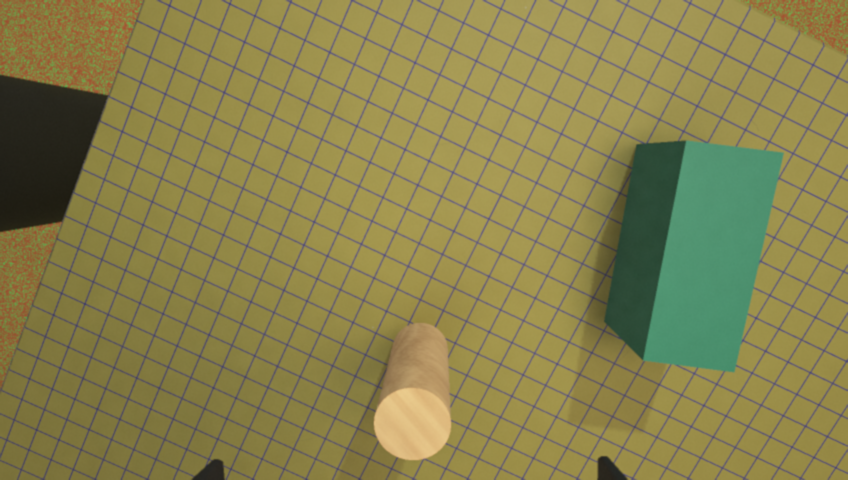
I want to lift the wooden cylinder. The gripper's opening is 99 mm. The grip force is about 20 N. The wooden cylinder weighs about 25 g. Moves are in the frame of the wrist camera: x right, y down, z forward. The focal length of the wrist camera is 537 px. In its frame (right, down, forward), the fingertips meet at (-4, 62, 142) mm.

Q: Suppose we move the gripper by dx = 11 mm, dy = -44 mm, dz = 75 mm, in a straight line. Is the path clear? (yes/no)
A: yes

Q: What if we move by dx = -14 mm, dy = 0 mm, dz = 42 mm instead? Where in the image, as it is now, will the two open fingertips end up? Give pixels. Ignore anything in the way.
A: (229, 420) and (516, 417)

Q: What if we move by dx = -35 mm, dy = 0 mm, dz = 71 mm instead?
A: (203, 396) and (451, 393)

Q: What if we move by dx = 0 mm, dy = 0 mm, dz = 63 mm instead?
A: (285, 402) and (543, 399)

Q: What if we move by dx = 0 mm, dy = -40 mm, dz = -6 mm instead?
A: (216, 329) and (604, 323)

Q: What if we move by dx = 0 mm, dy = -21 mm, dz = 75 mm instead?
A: (292, 342) and (537, 339)

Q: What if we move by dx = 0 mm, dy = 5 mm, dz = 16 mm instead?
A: (244, 465) and (579, 462)
